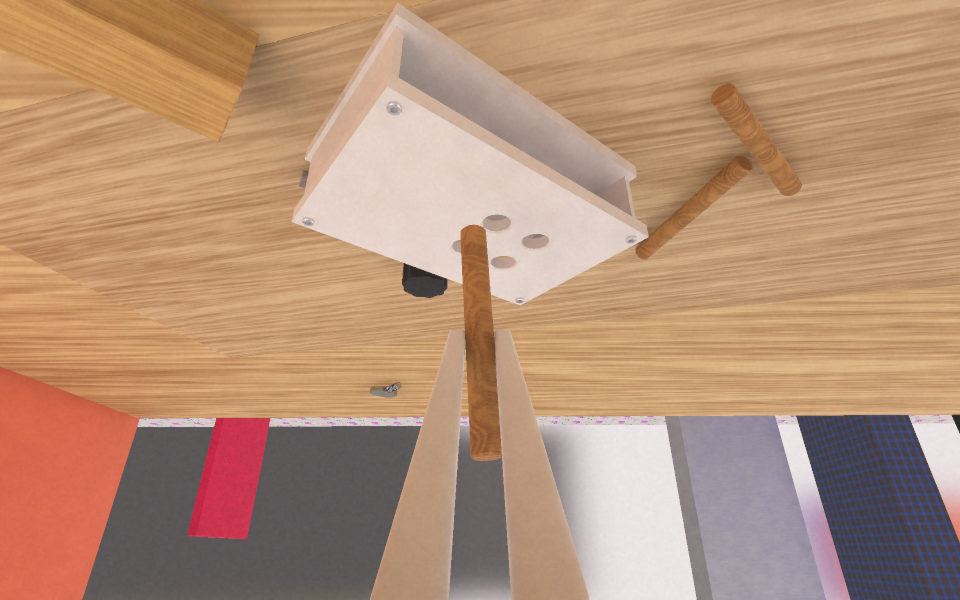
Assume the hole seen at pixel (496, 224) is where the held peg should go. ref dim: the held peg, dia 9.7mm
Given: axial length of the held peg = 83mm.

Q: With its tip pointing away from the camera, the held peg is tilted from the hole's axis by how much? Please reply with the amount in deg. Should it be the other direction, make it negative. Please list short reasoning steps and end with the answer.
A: If it were straight, the held peg would be seen about 55° from end-on
It's seen about 53° from end-on
Its back end leans 55 - 53 = 2° closer to the camera, so its tip points farther from the camera
Answer: +2
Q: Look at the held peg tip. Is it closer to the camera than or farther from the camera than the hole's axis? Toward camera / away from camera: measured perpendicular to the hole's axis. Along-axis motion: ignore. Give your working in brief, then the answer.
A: Tip at x=473, y=231, hole at x=496, y=224
Gap along the axis ≈ 18.9 mm
Pushed straight in, it lands at x=473, y=192
Its miss has a component of 32.6 px closer to the camera
Scale that way ≈ 1.51 px/mm
Offset = 32.6 / 1.51 = 21.6 mm
Answer: Closer
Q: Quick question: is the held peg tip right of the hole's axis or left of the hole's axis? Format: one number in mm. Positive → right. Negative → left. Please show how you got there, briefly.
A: Tip at x=473, y=231, hole at x=496, y=224
Gap along the axis ≈ 18.9 mm
Pushed straight in, it lands at x=473, y=192
Its miss has a component of 22.9 px left
Scale that way ≈ 2.42 px/mm
Offset = 22.9 / 2.42 = 9.5 mm
Answer: -9.5
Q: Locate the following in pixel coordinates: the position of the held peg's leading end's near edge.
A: x=472, y=224
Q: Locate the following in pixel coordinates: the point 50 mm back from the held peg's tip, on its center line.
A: x=480, y=355
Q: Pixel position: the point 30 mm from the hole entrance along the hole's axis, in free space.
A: x=497, y=285
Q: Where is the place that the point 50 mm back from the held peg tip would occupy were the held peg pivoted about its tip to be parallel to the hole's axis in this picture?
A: x=472, y=357
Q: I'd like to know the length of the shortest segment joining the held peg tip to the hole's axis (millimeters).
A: 23.6 mm
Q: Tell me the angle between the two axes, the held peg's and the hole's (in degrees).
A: 4 degrees
